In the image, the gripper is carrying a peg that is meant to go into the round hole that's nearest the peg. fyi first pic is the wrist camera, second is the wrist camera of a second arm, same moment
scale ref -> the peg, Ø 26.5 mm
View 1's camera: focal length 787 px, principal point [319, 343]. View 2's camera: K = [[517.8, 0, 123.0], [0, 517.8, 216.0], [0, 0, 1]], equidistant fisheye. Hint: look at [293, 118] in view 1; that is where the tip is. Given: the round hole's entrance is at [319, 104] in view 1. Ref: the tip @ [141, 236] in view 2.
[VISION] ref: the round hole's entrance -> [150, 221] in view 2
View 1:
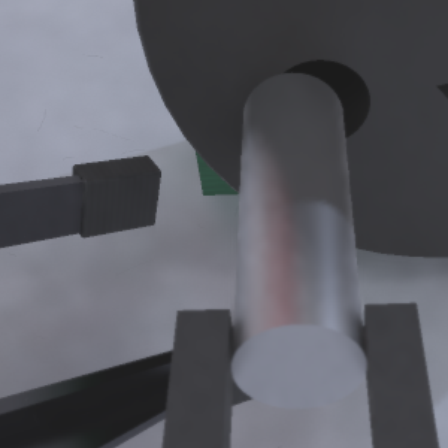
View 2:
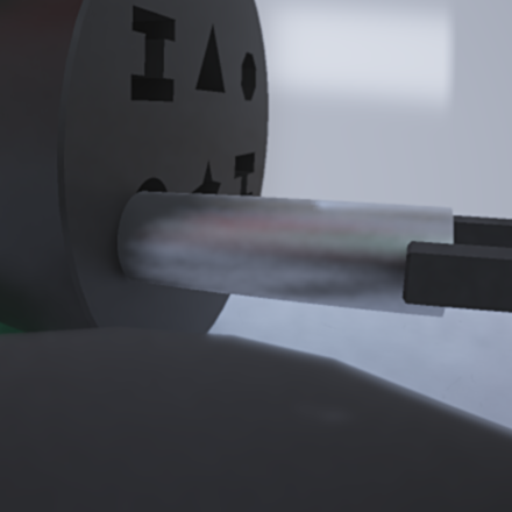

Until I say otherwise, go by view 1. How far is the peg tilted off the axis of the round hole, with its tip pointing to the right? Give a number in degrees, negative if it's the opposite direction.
0
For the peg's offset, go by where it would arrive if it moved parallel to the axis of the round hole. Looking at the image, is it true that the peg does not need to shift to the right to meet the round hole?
No
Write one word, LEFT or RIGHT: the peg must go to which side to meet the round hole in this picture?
RIGHT
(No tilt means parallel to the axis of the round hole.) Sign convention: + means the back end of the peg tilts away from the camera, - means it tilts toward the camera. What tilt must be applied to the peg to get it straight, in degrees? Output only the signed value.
+4
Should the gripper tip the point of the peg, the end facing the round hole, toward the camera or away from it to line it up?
Toward the camera
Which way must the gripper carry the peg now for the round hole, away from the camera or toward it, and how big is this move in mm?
Toward the camera, 3.0 mm.
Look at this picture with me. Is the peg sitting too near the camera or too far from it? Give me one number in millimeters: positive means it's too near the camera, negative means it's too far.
-3.0 mm
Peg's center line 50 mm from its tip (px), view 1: [296, 246]
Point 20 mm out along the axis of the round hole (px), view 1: [322, 155]
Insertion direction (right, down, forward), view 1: [-0.04, -0.81, 0.59]
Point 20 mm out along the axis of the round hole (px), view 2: [210, 230]
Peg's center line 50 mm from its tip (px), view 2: [310, 251]
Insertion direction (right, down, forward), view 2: [-0.85, -0.13, 0.51]
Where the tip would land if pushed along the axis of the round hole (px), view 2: [138, 236]
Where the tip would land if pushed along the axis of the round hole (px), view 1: [293, 115]
